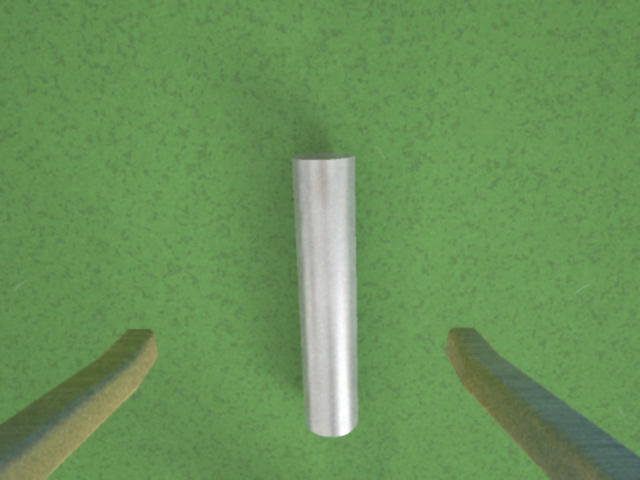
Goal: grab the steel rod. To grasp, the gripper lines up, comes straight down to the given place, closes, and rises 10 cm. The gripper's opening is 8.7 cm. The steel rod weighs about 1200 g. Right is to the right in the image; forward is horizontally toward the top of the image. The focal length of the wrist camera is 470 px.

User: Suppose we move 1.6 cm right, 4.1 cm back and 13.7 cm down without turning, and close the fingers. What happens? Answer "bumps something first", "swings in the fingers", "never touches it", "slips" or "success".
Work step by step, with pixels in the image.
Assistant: Open fingertips: [262, 290] and [405, 290]
Their height above the table: 1.1 cm
Way in: clear.
The fingers overlap it by 2.3 cm from their tips.
Width at the pads: 3.4 cm
Once gripped, the pads press on it head-on.
Weight: about 1200 g
Center of mass: [327, 298], 0.3 cm horizontally from the middle of where it's gripped
The pads can hold that.
Answer: success

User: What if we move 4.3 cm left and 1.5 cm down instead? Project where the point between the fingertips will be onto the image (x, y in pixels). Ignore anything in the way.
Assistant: [173, 322]

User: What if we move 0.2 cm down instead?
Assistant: [302, 340]

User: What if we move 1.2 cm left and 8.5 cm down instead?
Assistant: [281, 254]

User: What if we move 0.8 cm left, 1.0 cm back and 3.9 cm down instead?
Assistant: [284, 317]
